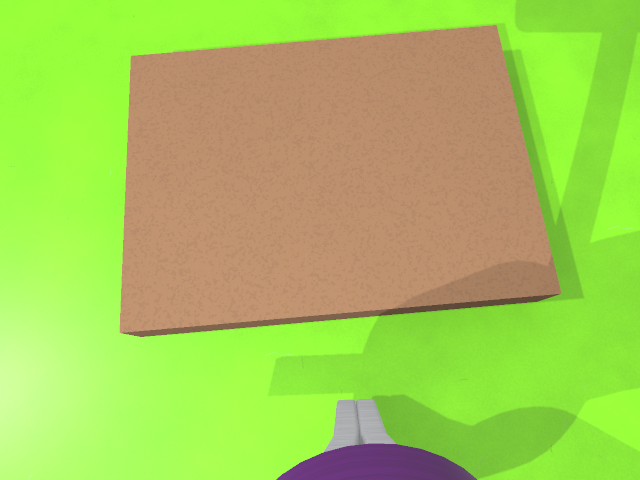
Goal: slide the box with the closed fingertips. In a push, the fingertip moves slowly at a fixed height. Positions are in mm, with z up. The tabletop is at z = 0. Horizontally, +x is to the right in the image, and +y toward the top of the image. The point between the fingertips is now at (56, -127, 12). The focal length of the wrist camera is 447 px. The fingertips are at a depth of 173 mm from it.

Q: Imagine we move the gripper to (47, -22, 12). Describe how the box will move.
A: It slides along with almost no turn.

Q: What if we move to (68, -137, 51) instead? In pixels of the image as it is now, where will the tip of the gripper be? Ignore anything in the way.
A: (405, 471)

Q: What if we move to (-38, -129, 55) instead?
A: (45, 443)

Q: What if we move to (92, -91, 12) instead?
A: (442, 325)
